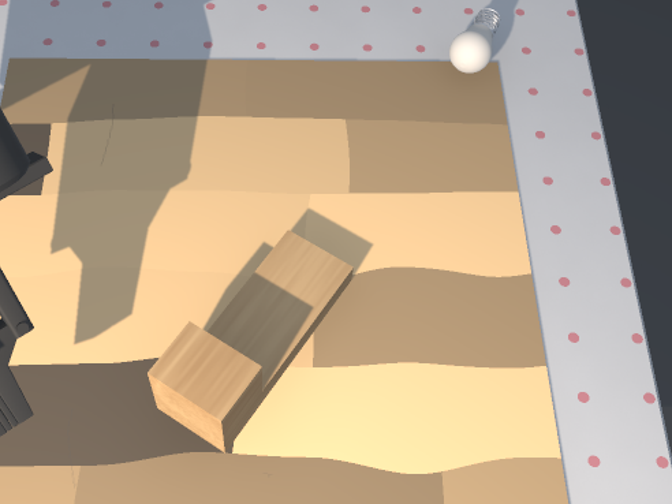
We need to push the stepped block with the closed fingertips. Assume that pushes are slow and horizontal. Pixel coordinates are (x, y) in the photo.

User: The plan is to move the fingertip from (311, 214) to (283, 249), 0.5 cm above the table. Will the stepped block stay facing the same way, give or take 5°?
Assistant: Yes.
